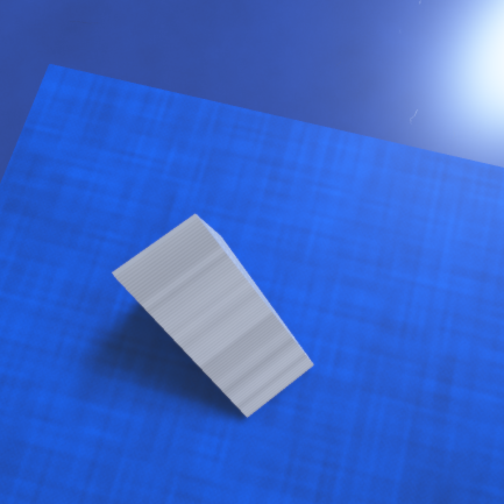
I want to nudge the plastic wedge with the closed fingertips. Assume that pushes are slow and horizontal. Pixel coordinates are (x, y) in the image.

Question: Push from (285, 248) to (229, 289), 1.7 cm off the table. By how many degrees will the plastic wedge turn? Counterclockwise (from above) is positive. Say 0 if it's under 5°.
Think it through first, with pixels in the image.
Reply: In the image, it goes mostly left.
The center of mass is at (213, 302).
The push's line passes through the center of mass.
Pushing left, through the center of mass, slides it with almost no turn.
Answer: 0
